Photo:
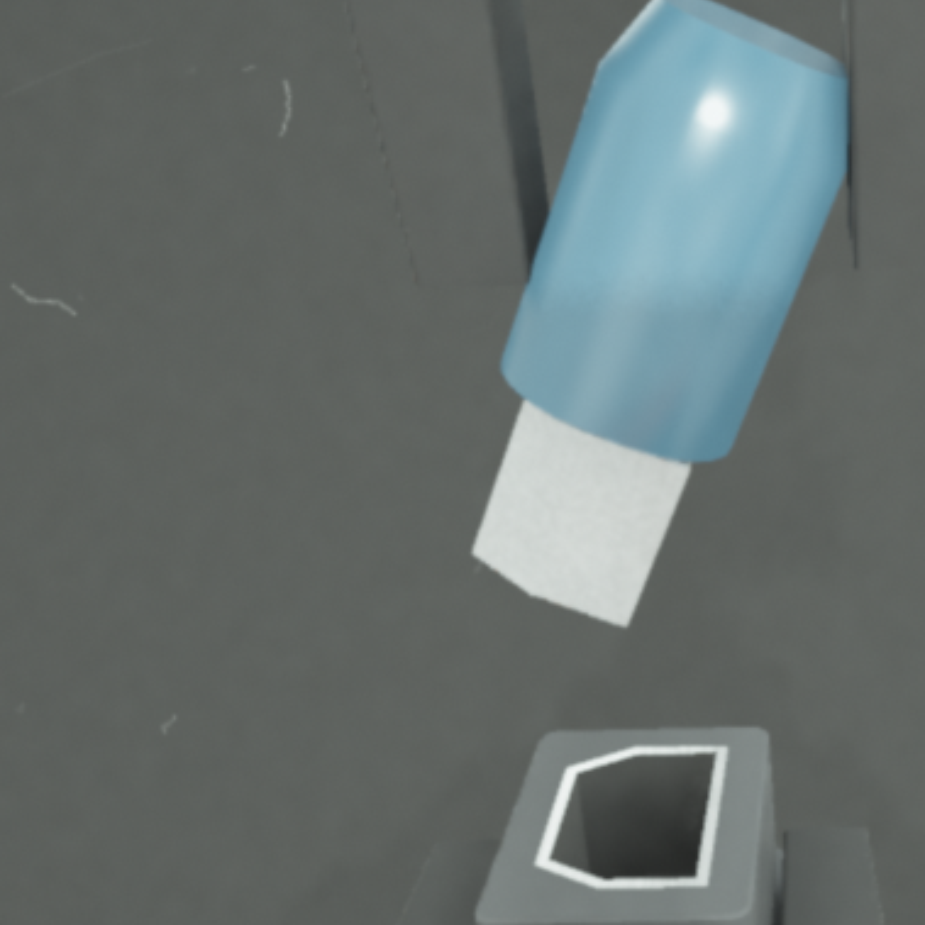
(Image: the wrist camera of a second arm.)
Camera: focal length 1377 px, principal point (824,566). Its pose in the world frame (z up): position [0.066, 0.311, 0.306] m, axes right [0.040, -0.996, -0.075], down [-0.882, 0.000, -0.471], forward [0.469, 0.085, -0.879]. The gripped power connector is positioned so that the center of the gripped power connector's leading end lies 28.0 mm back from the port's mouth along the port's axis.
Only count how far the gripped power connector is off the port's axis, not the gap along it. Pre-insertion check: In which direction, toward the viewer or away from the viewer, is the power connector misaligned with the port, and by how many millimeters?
Away from the viewer, 1.4 mm

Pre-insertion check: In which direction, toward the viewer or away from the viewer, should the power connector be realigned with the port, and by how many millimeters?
Toward the viewer, 1.4 mm

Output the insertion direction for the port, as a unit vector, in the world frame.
[-0.59, 0.00, -0.80]

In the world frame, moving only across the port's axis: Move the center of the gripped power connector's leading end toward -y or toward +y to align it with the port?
-y

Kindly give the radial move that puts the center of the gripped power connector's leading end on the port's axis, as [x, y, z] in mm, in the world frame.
[-0.3, -3.6, 0.2]

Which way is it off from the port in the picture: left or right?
Left

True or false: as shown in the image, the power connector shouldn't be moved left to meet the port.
True

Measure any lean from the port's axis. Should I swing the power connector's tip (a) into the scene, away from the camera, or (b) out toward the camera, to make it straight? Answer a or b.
b

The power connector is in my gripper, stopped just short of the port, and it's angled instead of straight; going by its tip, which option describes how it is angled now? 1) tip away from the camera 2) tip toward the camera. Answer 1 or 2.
1

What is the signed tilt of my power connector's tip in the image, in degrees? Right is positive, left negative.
-24°

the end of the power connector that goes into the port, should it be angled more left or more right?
right

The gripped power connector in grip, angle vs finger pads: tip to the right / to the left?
left
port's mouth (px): (635,812)
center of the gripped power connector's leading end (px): (565,547)
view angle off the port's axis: 55°
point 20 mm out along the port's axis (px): (613,630)
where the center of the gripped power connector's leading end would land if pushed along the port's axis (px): (599,809)
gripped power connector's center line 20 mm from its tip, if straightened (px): (536,326)
